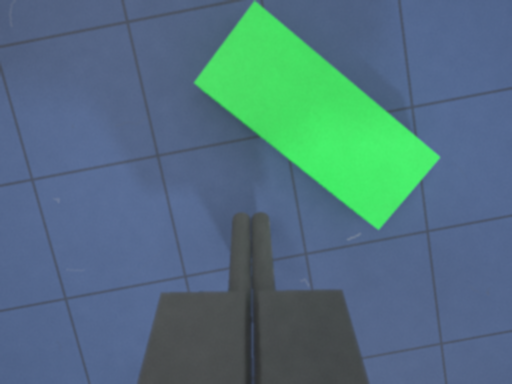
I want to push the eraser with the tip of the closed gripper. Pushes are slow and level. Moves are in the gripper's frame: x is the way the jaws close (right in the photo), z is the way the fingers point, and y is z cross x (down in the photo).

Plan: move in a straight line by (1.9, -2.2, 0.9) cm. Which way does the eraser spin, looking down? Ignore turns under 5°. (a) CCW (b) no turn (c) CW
a
